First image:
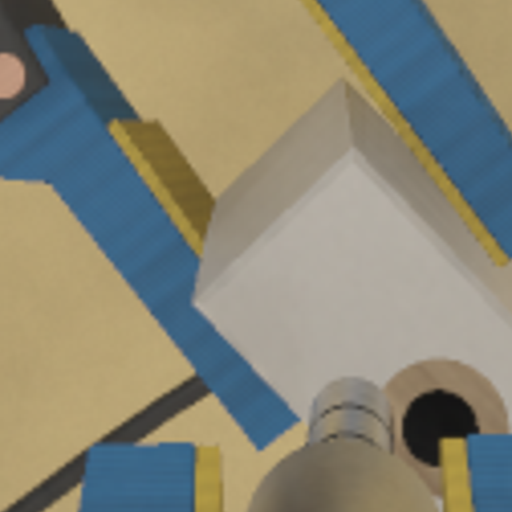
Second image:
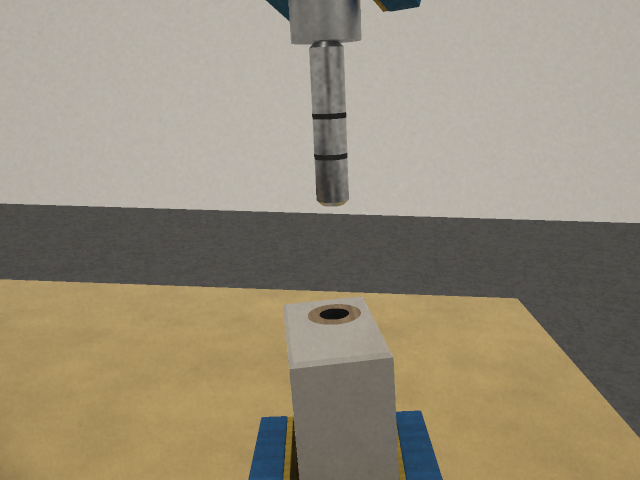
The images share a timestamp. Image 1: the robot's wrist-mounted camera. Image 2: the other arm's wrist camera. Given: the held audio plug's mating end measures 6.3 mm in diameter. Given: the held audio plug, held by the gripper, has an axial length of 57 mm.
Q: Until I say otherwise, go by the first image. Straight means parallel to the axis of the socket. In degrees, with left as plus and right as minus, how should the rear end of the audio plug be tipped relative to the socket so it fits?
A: -2°

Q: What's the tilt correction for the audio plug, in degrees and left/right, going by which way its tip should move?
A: 2° left

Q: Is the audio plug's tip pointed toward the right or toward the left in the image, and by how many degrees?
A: Toward the right, 2°

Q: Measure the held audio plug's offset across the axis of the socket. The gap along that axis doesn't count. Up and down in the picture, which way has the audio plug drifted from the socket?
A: Up

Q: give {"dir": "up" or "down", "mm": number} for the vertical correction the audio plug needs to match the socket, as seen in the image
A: {"dir": "down", "mm": 8}

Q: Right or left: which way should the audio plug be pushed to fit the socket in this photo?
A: It should be pushed to the right.

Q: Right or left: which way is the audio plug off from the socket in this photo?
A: It's off to the left.

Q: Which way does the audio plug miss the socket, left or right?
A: left
